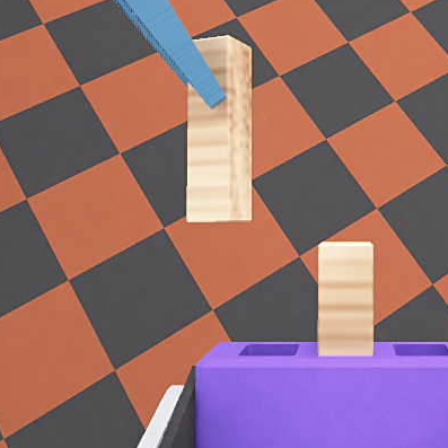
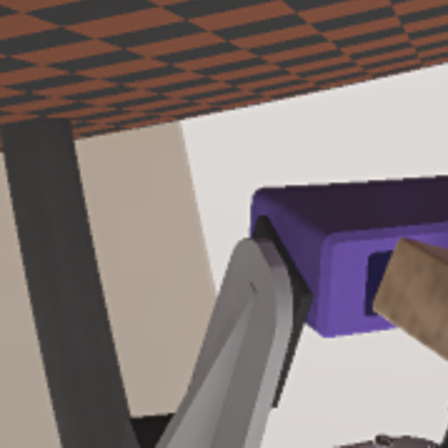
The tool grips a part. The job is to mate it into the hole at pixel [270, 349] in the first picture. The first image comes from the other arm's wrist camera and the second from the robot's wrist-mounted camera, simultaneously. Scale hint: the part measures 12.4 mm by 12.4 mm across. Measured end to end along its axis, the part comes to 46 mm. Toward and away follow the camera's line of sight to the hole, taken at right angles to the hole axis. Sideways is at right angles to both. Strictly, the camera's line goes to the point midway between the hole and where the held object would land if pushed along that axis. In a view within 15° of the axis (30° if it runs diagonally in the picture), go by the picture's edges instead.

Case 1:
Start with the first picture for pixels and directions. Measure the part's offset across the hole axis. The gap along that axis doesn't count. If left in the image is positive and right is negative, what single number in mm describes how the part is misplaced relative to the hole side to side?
+12 mm

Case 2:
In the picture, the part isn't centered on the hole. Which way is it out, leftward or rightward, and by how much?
Leftward, 12 mm

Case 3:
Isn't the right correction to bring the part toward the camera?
Yes

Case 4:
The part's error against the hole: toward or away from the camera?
Away
